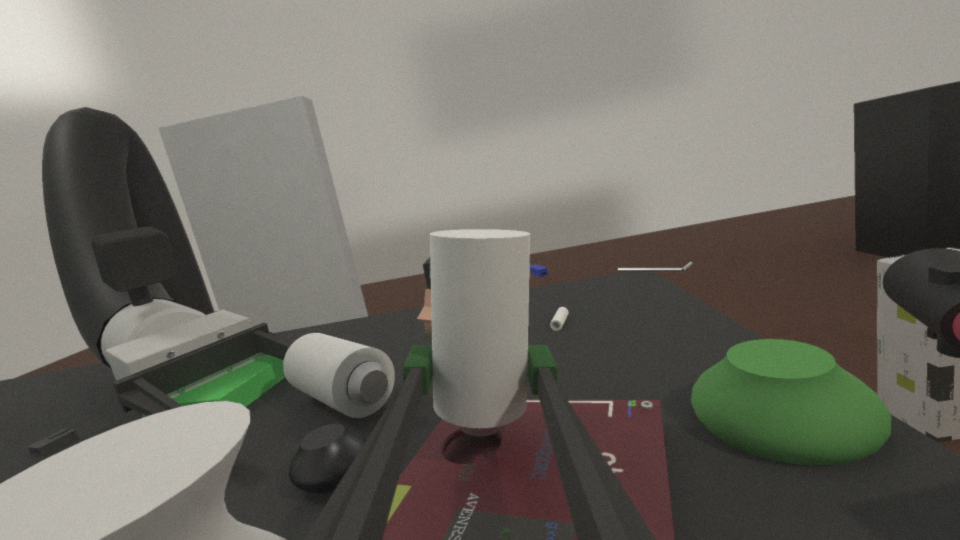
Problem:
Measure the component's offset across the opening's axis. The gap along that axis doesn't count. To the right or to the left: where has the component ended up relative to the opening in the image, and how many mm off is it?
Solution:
To the right, 5.3 mm
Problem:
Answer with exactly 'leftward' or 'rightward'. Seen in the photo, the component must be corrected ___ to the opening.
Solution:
leftward
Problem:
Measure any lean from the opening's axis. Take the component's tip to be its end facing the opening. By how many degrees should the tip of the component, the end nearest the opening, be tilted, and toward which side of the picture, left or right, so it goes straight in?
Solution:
11° to the right
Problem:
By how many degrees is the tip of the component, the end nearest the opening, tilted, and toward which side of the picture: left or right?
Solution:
11° to the left
